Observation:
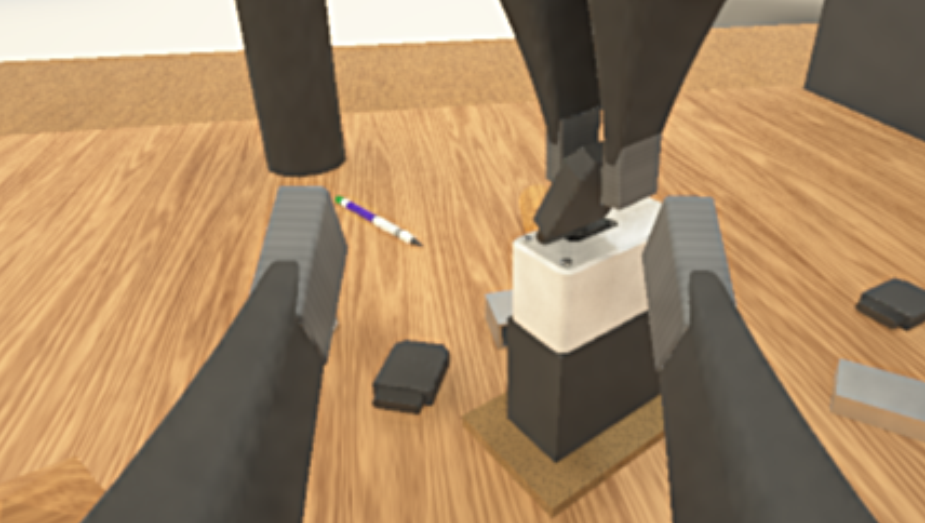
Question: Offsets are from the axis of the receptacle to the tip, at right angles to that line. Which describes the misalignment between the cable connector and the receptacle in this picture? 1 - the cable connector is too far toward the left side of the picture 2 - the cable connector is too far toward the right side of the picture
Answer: 1

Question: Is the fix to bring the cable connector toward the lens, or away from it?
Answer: Away from the lens, 10.7 mm.

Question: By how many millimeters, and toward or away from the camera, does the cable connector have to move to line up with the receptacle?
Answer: 10.7 mm away from the camera.

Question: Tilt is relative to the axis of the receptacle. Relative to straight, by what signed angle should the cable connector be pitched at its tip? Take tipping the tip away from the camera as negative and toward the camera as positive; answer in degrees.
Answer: +20.7°

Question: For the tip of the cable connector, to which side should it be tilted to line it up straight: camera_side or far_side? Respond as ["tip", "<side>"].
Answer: ["tip", "camera_side"]

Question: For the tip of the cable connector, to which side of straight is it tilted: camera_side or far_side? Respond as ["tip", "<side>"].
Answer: ["tip", "far_side"]

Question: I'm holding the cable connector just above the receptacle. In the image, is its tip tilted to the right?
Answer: No
